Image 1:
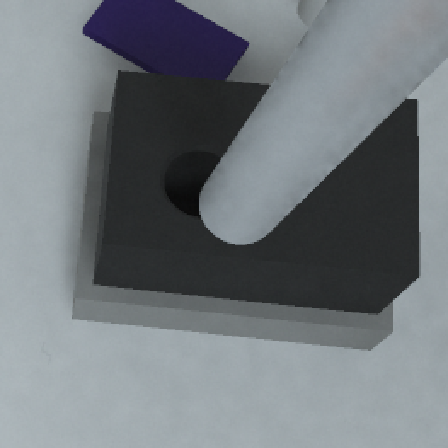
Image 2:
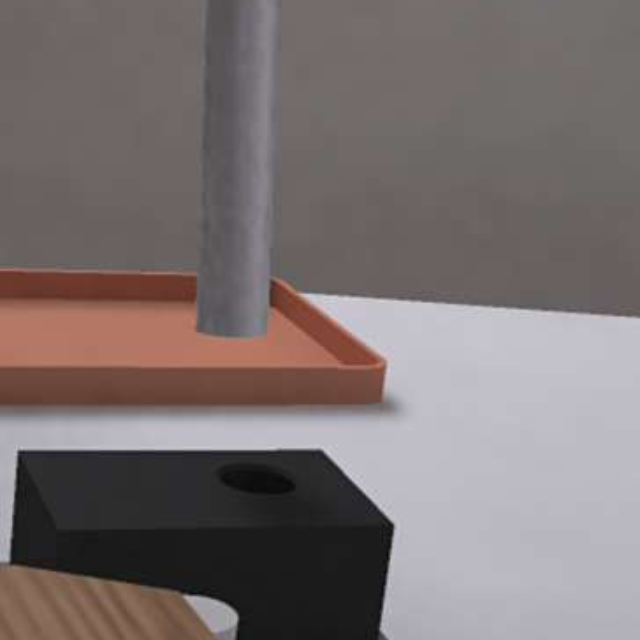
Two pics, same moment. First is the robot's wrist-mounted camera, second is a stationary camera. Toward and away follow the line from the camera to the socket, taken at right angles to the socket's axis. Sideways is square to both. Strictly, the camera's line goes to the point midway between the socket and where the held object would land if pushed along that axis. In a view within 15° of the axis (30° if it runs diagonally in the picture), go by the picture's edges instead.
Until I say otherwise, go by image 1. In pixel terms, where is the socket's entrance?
[201, 181]

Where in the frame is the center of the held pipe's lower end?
[239, 205]

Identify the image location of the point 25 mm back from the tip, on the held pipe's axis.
[275, 161]

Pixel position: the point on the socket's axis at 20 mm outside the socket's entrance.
[218, 138]

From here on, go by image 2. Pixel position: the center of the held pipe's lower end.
[231, 331]

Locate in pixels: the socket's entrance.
[258, 478]

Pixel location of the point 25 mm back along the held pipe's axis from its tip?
[235, 211]

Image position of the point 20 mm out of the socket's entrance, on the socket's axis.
[269, 385]

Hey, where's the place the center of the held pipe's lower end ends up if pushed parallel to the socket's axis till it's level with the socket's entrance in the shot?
[218, 449]

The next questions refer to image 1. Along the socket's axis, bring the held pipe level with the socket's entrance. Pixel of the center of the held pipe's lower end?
[213, 255]

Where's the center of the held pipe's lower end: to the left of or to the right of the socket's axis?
right

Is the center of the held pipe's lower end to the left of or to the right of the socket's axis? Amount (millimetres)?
right, 8.8 mm

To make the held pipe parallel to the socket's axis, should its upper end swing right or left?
left

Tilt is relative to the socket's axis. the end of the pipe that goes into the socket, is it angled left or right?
left

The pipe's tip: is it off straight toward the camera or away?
Away, by 6°.

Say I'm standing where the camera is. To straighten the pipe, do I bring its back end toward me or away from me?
Away

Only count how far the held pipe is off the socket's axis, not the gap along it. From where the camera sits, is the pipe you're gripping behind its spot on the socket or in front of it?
In front

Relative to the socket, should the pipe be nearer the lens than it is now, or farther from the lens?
Farther
